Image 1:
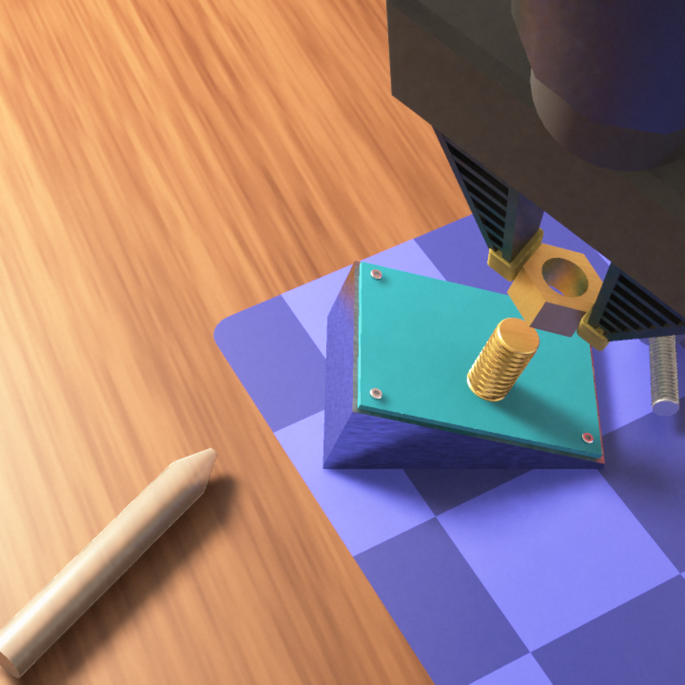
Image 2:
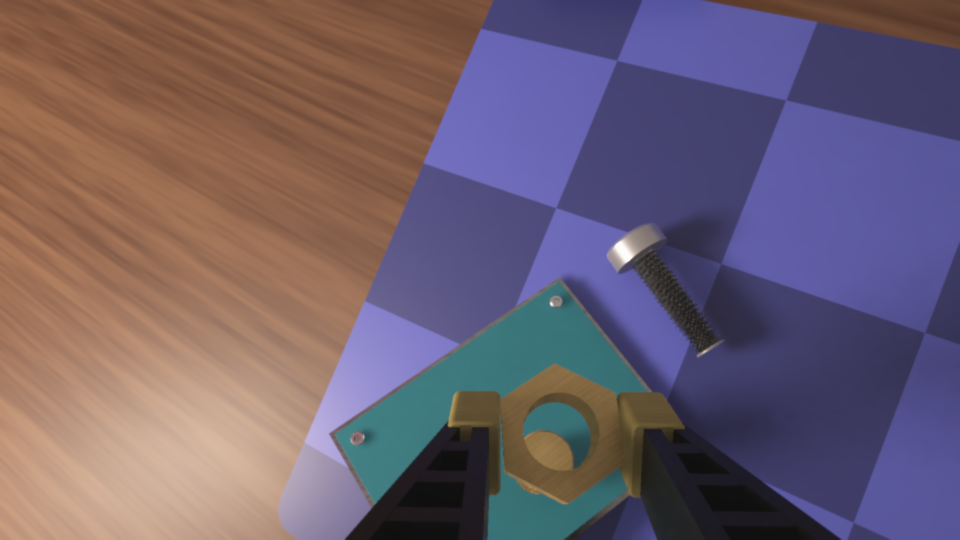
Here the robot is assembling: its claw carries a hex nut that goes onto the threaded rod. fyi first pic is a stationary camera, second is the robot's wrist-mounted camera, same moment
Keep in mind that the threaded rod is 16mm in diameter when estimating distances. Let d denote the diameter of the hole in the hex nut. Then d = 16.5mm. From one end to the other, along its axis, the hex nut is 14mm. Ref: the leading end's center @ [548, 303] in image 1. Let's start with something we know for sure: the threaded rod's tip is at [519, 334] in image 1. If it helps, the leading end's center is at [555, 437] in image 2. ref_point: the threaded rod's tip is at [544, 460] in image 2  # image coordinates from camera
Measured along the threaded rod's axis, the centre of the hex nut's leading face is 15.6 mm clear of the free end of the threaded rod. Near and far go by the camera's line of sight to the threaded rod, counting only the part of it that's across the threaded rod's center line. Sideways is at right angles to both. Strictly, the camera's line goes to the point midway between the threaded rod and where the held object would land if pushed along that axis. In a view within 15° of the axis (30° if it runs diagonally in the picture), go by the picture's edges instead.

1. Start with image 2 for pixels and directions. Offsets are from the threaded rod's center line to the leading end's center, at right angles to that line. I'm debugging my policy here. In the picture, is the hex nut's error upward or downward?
Upward
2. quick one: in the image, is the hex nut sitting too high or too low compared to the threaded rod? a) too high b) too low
a
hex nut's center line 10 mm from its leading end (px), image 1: [560, 284]
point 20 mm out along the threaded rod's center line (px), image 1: [543, 297]
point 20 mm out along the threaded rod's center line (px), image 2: [550, 454]
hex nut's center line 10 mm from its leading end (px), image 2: [559, 432]
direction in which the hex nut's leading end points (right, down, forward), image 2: [0.03, 0.37, 0.93]
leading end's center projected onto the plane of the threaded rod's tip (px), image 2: [550, 443]
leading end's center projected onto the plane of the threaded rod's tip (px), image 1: [529, 331]
